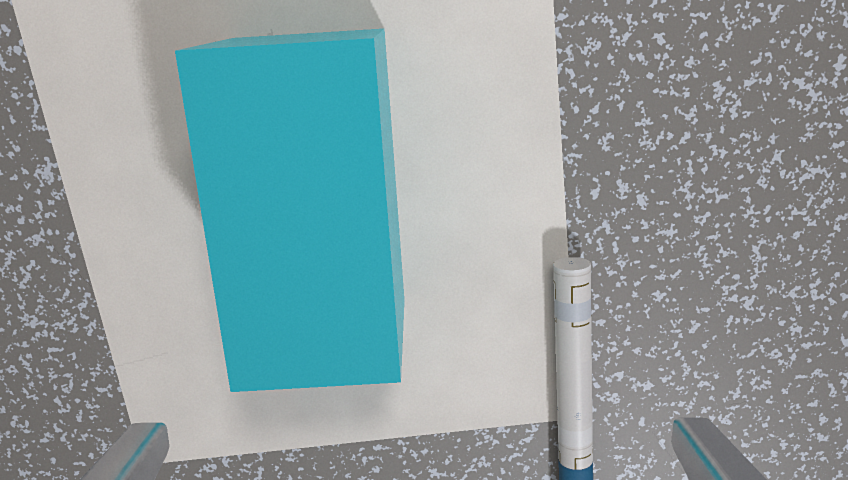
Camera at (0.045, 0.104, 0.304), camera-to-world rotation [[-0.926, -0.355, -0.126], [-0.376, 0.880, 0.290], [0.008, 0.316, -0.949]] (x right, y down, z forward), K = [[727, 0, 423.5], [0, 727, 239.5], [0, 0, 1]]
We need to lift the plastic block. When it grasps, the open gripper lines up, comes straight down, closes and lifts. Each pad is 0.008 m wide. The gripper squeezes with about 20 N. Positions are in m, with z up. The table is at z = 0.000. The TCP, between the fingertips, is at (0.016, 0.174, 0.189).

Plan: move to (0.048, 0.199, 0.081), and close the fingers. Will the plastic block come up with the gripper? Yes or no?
No
